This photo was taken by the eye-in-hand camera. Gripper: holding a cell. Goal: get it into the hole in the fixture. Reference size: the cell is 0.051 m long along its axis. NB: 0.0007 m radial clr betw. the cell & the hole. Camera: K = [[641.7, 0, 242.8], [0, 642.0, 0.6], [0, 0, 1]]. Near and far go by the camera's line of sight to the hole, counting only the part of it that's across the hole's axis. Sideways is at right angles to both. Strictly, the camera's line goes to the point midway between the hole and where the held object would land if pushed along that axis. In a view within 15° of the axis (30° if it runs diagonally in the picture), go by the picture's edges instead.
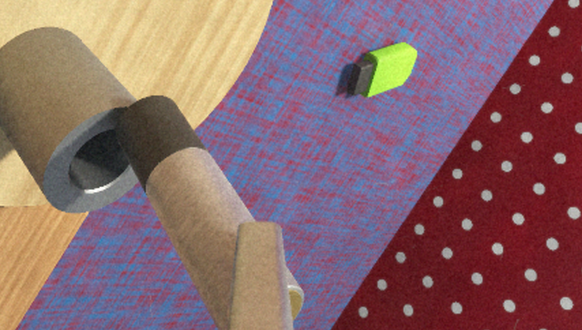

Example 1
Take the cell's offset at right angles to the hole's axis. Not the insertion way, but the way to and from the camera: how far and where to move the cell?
3.6 mm farther from the camera

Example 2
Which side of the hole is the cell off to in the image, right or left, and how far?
Right, 11.8 mm

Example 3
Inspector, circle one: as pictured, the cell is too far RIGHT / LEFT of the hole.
Right

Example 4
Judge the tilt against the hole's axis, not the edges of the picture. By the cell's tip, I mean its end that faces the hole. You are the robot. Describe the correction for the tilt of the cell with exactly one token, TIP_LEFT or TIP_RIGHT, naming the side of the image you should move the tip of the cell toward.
TIP_LEFT

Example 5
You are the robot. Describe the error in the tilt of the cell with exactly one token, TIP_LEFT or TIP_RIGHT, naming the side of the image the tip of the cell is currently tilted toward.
TIP_RIGHT

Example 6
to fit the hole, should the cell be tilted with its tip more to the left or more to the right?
left

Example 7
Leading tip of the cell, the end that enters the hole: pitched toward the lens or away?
Away

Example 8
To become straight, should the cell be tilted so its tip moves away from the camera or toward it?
It should be tilted so its tip moves toward the camera.
